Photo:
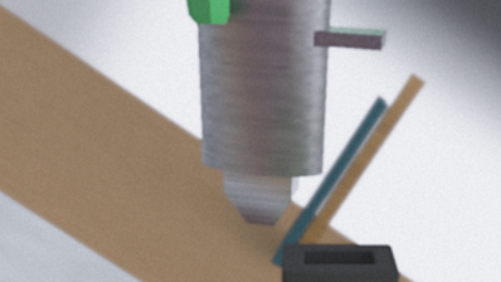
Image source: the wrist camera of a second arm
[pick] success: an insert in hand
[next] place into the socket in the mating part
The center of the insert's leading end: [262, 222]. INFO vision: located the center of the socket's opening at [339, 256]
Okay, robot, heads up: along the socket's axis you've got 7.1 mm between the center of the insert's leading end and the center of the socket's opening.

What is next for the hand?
Tilt the insert's rear end 5° farther from the camera, pivoting on its tip. Roll it 12° counterclockwise, as seen from its rear end. Move the insert 15.3 mm right and 0.6 mm closer to the camera. Then push it straight in.
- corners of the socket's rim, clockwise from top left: [303, 249], [372, 249], [376, 263], [303, 263]
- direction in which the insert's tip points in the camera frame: [-0.02, 0.86, 0.52]
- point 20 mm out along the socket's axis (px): [341, 157]
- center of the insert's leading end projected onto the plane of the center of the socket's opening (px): [262, 255]
